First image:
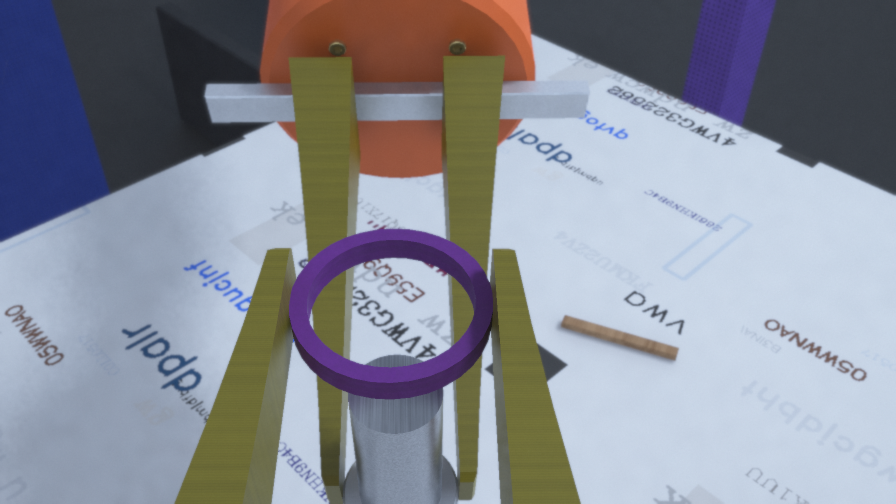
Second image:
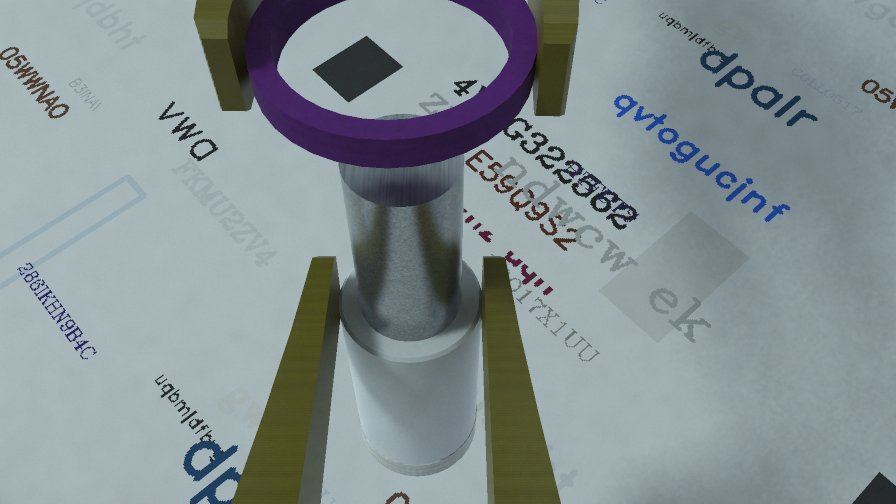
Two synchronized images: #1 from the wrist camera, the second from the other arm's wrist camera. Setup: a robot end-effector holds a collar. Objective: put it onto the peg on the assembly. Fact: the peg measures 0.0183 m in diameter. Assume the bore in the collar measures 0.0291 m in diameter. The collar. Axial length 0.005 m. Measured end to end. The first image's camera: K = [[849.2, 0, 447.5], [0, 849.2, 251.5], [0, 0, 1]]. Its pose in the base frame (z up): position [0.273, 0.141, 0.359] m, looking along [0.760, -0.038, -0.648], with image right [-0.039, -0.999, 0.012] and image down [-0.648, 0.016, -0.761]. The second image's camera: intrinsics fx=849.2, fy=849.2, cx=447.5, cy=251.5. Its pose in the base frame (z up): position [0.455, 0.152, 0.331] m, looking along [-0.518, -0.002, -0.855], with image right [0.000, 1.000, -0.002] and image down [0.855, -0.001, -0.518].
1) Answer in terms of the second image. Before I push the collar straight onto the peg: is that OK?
Yes. It's lined up and straight, so slide it straight on.
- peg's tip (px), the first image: [395, 392]
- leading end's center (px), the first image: [392, 317]
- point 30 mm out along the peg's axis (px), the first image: [390, 287]
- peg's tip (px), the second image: [401, 158]
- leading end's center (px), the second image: [393, 64]
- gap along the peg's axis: 19.6 mm
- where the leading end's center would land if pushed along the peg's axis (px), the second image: [400, 170]
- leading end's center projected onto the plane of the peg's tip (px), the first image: [395, 382]
